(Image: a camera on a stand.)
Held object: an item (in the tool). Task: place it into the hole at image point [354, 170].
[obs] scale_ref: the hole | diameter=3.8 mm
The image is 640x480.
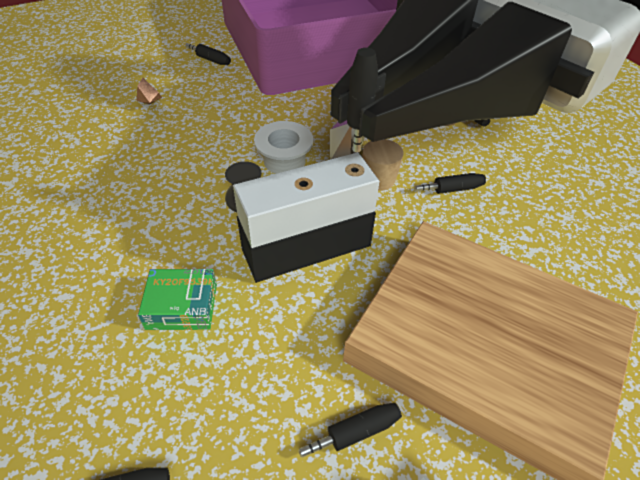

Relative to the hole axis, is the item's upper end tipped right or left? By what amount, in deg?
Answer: 0°

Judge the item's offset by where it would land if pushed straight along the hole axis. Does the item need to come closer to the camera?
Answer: No.

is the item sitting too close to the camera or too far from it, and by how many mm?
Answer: too close to the camera, 15.3 mm

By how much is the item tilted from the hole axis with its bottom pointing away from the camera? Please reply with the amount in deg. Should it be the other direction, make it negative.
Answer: 0

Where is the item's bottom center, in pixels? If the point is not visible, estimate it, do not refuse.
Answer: (356, 150)

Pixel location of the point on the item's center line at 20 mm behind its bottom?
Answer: (360, 109)

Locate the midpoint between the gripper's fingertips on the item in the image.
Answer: (349, 116)

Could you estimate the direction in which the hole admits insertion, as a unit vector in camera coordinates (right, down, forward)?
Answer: [-0.02, 0.65, 0.76]

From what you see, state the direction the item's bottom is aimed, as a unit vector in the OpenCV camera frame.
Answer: [-0.02, 0.65, 0.76]

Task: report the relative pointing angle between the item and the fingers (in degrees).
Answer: 90

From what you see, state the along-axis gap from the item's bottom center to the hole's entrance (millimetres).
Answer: 23.8

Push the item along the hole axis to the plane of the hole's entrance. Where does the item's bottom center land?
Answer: (352, 192)
